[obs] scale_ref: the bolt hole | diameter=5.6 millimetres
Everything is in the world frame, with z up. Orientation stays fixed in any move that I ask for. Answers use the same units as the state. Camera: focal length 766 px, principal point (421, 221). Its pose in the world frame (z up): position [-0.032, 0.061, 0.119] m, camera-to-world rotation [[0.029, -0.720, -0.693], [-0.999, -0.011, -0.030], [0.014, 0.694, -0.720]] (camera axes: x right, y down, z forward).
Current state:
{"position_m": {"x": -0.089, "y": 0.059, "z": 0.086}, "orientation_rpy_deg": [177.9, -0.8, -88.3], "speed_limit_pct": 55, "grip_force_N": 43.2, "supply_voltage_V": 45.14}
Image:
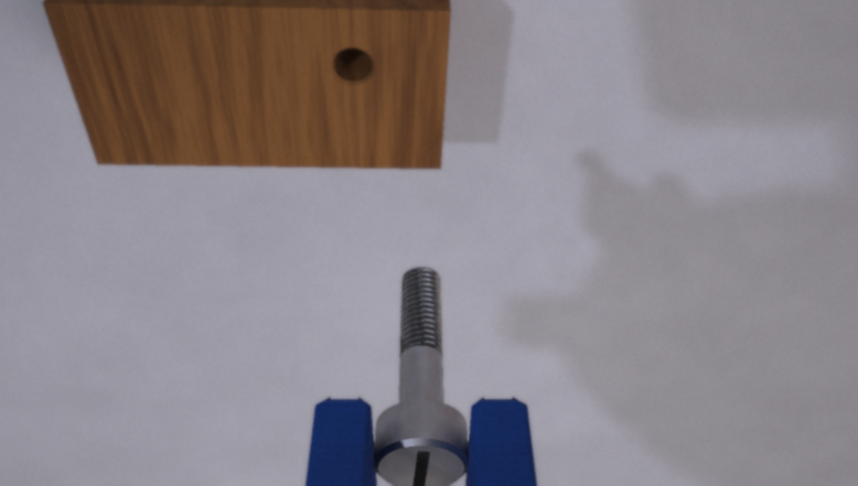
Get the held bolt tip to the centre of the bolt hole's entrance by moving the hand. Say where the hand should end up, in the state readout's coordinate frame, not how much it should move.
{"x": -0.092, "y": 0.068, "z": 0.044}
